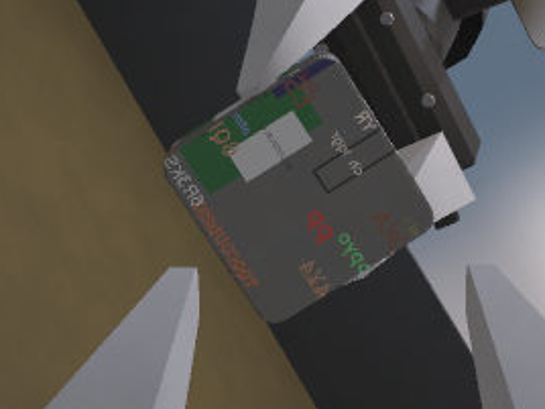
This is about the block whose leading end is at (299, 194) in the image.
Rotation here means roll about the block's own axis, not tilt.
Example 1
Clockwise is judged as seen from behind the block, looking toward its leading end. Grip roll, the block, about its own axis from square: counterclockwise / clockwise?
clockwise
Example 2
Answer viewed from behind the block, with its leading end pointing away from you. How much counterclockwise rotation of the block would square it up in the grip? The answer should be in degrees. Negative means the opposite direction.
5
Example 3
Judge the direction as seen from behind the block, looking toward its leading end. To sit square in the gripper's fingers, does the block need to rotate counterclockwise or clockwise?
counterclockwise
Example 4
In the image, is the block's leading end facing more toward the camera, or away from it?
toward
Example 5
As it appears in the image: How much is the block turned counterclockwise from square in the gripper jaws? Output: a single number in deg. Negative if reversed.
5
